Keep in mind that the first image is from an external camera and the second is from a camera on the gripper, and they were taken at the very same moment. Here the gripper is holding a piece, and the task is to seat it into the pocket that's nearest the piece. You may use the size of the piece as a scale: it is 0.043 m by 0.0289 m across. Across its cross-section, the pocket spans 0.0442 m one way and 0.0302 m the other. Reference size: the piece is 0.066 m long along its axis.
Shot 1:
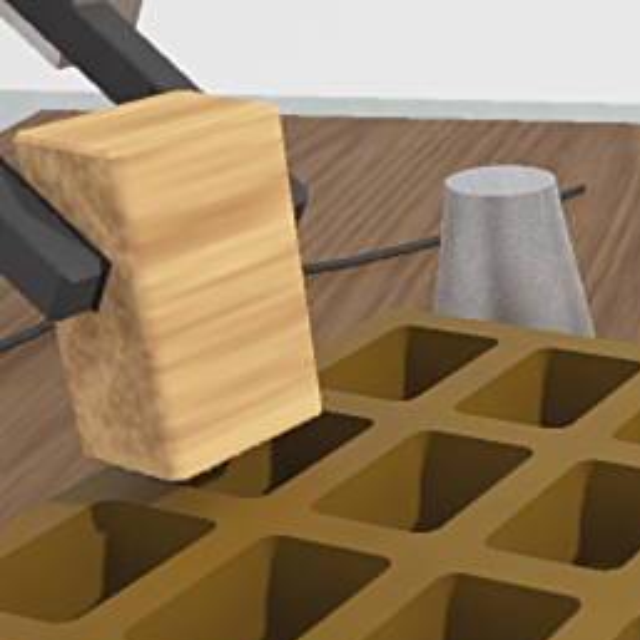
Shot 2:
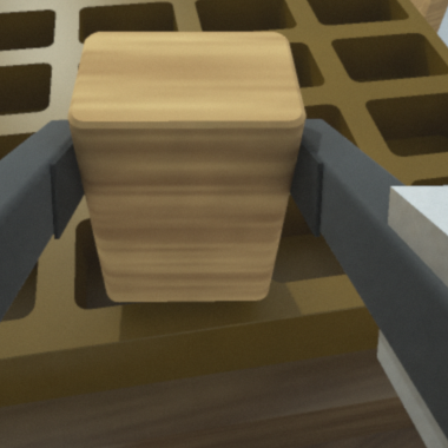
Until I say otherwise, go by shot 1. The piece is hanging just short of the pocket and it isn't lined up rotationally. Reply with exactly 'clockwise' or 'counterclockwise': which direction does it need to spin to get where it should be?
counterclockwise
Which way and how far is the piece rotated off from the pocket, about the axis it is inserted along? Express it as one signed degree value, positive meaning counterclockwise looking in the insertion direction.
-8°
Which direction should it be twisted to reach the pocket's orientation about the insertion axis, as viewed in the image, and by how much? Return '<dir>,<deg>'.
counterclockwise,8
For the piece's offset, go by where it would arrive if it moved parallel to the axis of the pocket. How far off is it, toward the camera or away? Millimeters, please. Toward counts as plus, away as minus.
+3.7 mm
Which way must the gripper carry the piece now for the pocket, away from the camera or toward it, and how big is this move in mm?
Away from the camera, 3.7 mm.
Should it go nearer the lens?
No
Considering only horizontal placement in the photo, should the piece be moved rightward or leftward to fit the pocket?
It should be moved rightward.
